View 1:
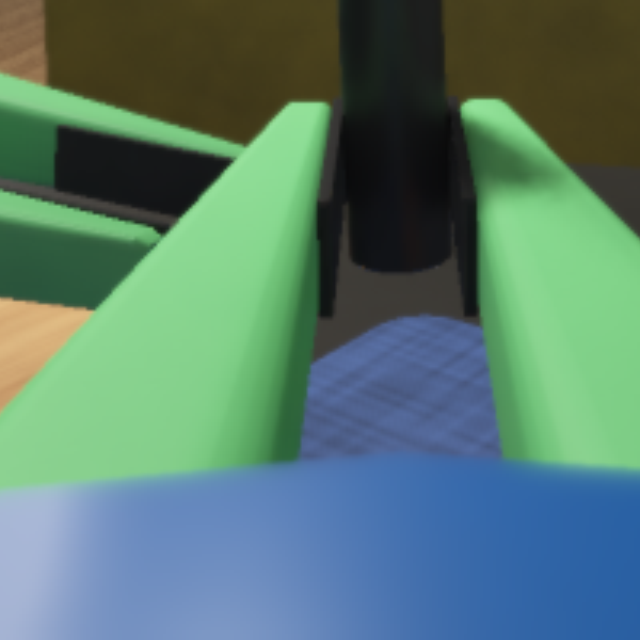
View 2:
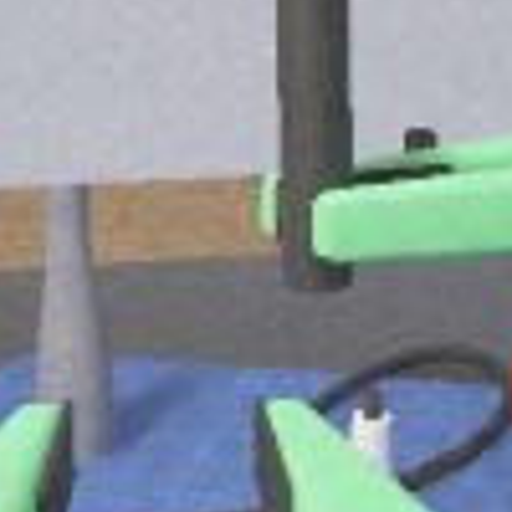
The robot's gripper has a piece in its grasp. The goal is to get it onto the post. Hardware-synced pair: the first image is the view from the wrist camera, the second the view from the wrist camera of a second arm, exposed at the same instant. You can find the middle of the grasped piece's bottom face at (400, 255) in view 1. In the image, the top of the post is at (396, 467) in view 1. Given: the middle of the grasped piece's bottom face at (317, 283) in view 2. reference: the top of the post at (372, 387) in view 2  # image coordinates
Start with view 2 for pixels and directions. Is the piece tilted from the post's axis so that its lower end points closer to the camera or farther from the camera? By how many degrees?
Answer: Farther, 2°
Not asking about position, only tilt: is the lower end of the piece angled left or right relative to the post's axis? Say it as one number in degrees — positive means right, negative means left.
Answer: 0
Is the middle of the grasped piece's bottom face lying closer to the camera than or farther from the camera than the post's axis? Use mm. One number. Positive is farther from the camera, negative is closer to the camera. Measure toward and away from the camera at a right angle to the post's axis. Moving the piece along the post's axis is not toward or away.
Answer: -3.9
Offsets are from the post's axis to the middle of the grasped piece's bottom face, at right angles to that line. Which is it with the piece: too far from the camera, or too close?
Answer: Too close to the camera, 3.9 mm.
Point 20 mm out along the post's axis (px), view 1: (393, 276)
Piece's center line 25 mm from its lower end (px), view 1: (390, 23)
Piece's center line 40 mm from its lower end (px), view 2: (313, 25)
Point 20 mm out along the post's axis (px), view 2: (373, 267)
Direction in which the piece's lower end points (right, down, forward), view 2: [0.05, 0.98, 0.22]
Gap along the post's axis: 18.3 mm
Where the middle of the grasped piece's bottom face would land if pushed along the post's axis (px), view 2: (318, 394)
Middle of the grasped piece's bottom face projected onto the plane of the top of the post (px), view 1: (403, 418)
